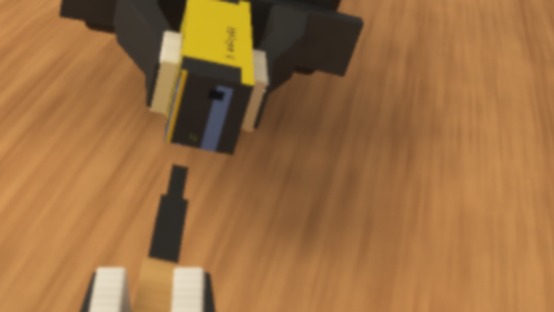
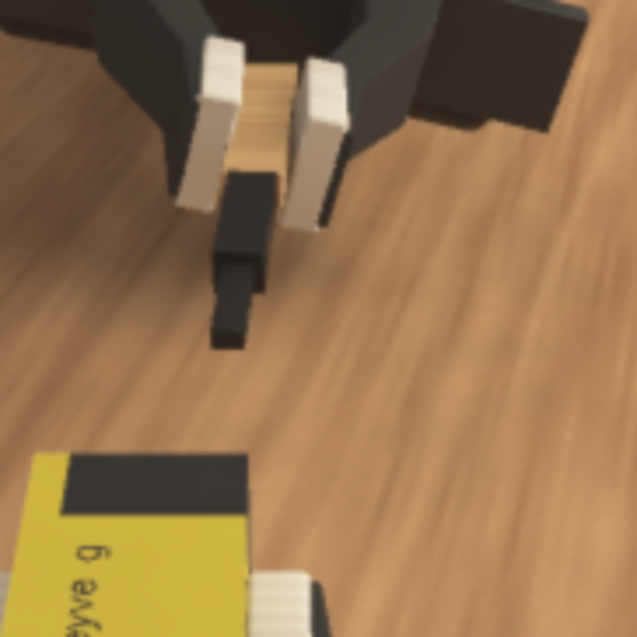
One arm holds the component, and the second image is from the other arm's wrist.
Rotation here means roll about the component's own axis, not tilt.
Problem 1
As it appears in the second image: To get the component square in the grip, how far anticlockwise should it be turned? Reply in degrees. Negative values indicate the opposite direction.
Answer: -13
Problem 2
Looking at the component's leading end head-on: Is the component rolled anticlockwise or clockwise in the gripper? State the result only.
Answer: anticlockwise
